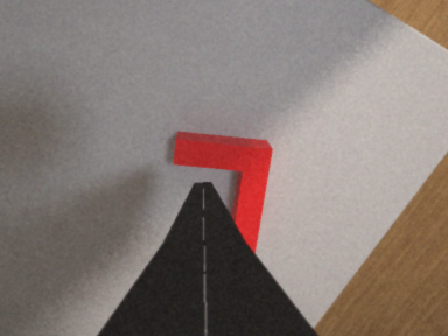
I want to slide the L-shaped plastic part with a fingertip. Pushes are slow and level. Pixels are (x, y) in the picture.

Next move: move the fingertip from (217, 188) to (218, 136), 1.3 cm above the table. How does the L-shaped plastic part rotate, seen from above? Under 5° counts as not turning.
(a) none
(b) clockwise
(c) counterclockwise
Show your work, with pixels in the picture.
In the picture, it goes mostly up.
The center of mass is at (234, 180).
The push's line passes left of the center of mass.
Pushing up, left of the center of mass, turns it clockwise.
Answer: b
